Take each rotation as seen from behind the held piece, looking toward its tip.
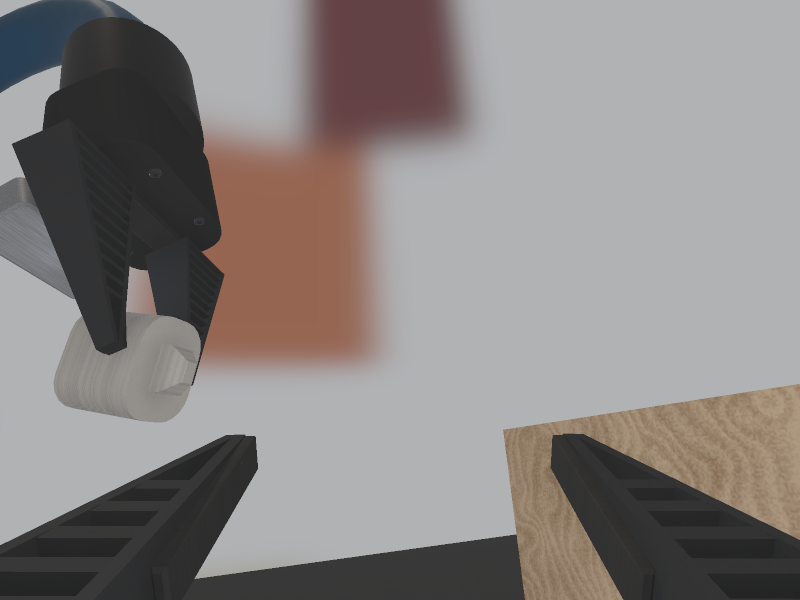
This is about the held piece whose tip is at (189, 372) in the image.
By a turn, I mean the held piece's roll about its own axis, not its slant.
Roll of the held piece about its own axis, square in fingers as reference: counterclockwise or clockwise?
clockwise
